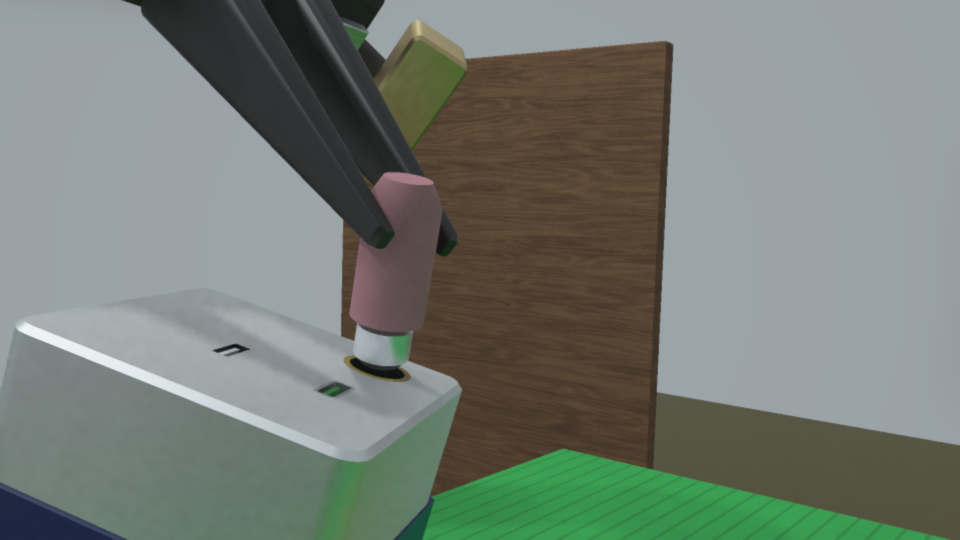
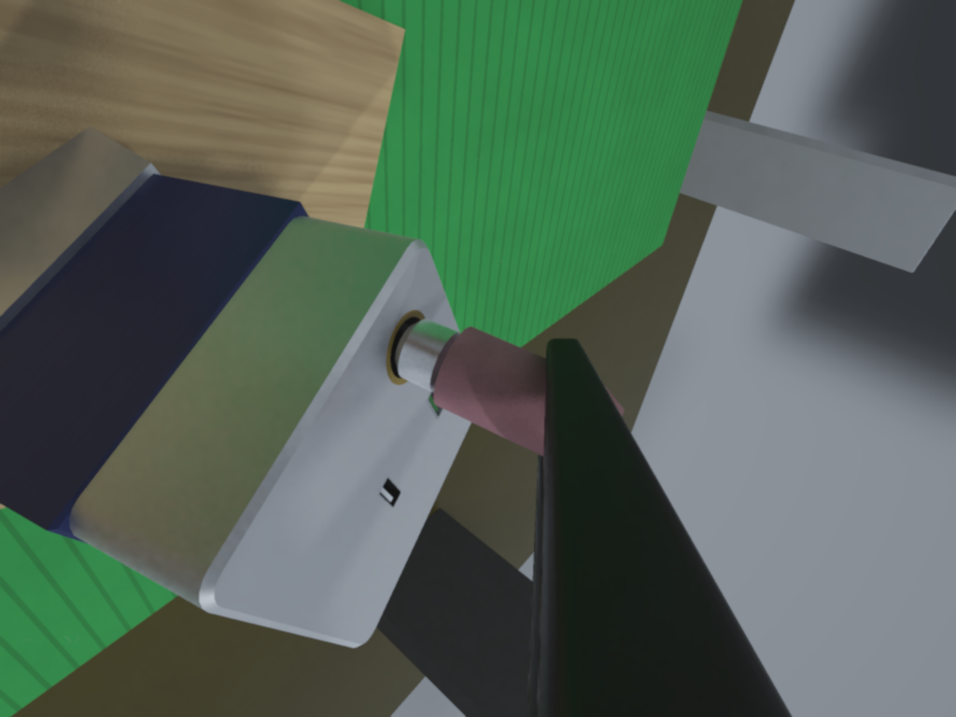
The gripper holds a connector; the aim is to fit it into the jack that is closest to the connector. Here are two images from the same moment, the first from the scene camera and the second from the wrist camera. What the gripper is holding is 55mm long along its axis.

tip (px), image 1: (379, 362)
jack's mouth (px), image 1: (377, 368)
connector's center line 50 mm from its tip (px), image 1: (405, 197)
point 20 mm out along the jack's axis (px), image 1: (396, 303)
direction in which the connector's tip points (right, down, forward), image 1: [-0.17, 0.94, 0.28]
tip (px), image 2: (407, 344)
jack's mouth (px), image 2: (407, 347)
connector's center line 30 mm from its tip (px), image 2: (513, 392)
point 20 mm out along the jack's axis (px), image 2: (476, 367)
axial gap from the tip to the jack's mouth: 1.2 mm
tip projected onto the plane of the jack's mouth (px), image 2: (403, 343)
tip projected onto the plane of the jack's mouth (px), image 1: (378, 365)

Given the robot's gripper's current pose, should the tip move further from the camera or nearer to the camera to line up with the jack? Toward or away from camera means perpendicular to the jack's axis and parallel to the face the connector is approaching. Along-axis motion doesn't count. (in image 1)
nearer

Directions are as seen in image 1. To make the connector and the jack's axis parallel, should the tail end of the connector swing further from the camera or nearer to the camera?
further

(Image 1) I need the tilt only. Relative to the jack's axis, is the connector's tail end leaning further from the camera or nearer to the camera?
nearer

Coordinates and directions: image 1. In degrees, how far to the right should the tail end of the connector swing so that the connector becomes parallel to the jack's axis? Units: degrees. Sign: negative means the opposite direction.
7

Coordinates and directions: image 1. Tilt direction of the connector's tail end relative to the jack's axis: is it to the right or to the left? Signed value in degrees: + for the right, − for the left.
-7

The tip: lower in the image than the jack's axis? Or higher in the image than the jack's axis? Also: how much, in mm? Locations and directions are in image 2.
higher, 0.7 mm

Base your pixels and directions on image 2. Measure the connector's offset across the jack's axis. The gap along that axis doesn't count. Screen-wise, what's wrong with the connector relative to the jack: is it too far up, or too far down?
It's too far up on the screen.

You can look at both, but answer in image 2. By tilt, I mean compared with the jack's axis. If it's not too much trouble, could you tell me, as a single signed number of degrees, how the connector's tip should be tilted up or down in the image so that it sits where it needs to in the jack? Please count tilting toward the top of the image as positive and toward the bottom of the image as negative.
-8°

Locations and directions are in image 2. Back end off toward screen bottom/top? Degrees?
Toward screen bottom, 8°
